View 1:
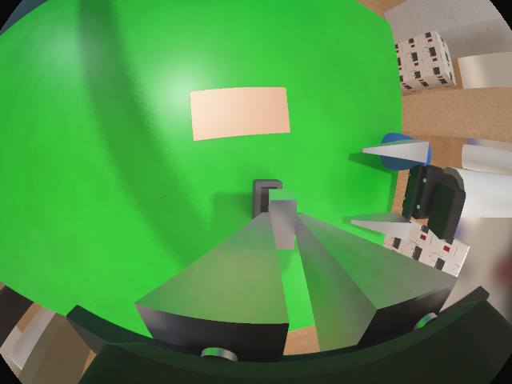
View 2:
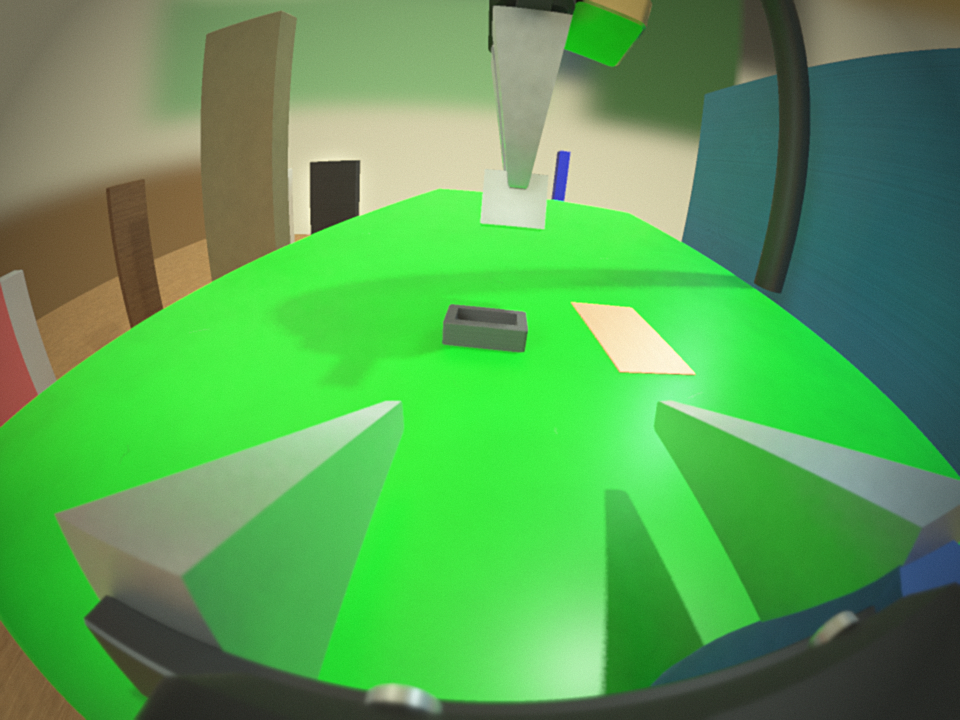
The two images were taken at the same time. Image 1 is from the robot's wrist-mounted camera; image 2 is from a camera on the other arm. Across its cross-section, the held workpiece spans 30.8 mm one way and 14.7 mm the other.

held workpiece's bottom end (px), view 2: (511, 227)
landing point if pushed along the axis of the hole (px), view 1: (262, 195)
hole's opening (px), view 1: (268, 203)
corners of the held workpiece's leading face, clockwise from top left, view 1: (268, 189), (290, 189), (288, 230), (268, 230)
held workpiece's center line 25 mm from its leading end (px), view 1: (282, 224)
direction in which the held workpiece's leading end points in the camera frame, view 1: [0.04, -0.23, 0.97]
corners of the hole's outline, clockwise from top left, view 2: (458, 307), (516, 313), (517, 325), (454, 319)
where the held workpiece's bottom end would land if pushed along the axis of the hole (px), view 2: (501, 313)
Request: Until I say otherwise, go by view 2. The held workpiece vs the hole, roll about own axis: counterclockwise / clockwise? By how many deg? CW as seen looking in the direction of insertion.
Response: counterclockwise, 2°
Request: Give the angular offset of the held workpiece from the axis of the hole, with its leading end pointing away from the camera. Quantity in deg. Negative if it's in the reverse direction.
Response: -15
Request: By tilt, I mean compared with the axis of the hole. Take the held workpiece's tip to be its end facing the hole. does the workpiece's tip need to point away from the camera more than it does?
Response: yes
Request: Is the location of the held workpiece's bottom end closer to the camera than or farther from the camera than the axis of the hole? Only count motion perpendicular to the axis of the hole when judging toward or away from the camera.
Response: farther
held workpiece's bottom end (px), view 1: (279, 210)
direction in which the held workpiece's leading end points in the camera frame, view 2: [-0.08, 0.97, 0.24]
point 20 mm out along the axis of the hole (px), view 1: (275, 209)
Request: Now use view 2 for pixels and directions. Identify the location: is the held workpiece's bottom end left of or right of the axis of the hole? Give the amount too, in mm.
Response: right, 8 mm
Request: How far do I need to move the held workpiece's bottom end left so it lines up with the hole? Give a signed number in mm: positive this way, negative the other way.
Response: 8
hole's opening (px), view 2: (486, 316)
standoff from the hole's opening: 46 mm
